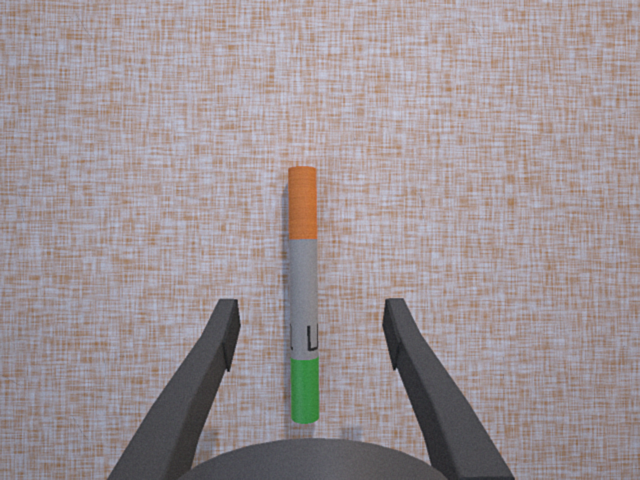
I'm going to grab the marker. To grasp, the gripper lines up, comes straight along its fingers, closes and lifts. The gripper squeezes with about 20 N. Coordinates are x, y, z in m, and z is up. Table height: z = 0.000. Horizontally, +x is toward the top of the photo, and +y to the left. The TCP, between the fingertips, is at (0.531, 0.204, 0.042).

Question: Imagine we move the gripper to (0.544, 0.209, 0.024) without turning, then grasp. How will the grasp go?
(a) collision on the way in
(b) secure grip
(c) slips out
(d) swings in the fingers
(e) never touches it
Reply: e

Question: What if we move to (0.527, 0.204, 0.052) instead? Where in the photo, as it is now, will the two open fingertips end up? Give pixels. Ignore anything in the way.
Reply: (234, 324) and (388, 323)

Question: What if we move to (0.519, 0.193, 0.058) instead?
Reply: (257, 347) and (416, 346)

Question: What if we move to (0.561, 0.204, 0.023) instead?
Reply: (246, 247) and (376, 247)

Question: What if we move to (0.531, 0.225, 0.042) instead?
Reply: (194, 312) and (339, 312)

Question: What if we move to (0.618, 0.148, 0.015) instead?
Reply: (352, 143) and (474, 144)

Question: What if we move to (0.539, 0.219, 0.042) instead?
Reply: (207, 295) and (352, 295)

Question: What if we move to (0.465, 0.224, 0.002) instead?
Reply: (217, 414) and (335, 412)
